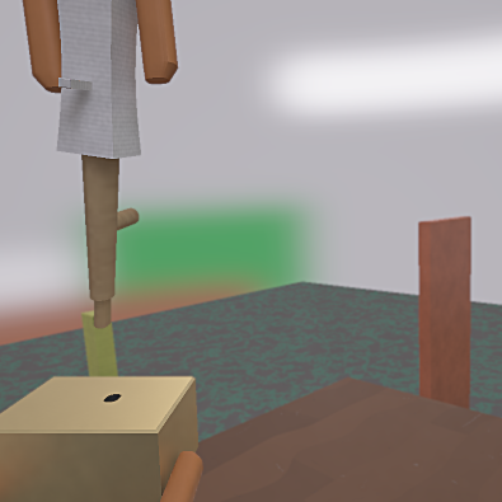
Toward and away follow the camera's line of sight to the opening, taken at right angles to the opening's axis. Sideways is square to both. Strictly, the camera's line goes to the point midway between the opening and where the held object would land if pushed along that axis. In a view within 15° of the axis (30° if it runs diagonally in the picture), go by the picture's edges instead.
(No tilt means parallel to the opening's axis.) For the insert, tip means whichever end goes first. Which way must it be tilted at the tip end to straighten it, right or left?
right

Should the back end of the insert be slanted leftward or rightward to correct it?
It should be slanted leftward.

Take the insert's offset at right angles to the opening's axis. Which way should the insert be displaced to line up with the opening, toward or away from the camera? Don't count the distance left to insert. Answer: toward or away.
away

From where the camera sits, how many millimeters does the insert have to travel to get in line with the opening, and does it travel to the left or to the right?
0.7 mm, to the right

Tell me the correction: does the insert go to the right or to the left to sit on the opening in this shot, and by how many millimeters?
To the right, 0.7 millimeters

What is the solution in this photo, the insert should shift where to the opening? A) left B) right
B

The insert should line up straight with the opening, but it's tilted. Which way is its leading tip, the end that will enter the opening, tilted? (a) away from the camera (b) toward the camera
a

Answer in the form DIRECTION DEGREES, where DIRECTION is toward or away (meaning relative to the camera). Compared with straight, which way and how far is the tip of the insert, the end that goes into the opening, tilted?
away 10
